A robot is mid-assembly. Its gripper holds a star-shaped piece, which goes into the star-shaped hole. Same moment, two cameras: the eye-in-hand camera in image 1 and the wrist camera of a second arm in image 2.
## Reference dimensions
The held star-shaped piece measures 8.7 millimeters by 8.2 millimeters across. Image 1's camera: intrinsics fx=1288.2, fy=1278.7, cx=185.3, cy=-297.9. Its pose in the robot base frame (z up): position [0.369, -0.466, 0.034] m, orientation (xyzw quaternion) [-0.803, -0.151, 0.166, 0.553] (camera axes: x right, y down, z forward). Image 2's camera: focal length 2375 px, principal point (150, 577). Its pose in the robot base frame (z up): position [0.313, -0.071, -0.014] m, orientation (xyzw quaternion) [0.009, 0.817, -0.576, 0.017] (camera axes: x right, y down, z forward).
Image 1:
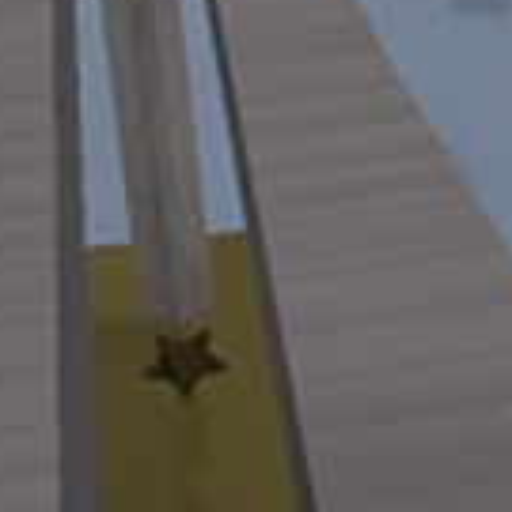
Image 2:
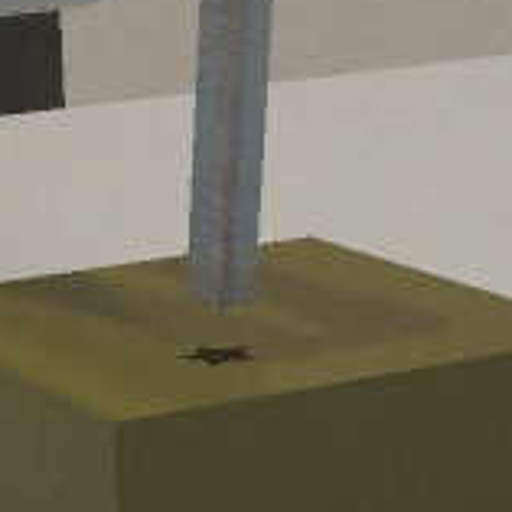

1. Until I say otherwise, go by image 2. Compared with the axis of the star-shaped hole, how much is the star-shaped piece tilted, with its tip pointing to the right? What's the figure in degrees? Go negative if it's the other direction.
-4
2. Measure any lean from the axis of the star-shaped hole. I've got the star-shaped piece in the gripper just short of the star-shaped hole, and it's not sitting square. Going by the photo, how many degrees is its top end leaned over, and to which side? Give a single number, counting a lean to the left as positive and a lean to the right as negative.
-4°
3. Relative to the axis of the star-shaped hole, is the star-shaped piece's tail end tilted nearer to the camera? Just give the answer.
Yes
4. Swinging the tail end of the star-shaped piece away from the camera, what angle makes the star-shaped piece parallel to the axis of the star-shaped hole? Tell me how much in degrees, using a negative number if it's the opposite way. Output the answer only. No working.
8
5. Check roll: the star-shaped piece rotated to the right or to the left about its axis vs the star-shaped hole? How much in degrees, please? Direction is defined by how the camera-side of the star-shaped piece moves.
Right, 3°
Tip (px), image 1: (177, 307)
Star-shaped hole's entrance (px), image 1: (184, 361)
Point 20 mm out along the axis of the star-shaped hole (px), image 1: (166, 225)
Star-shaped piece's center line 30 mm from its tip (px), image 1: (148, 69)
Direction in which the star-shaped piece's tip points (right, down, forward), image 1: [0.11, 0.98, 0.18]
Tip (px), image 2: (220, 301)
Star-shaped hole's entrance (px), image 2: (218, 355)
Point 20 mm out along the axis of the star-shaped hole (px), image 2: (214, 199)
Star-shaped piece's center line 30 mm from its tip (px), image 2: (233, 67)
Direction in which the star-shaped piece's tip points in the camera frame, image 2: [-0.04, 0.89, 0.46]
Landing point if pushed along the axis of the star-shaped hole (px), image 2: (222, 356)
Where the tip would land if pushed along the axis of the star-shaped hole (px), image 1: (183, 354)
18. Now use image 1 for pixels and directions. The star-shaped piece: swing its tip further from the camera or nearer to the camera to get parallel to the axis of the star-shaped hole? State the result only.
Further
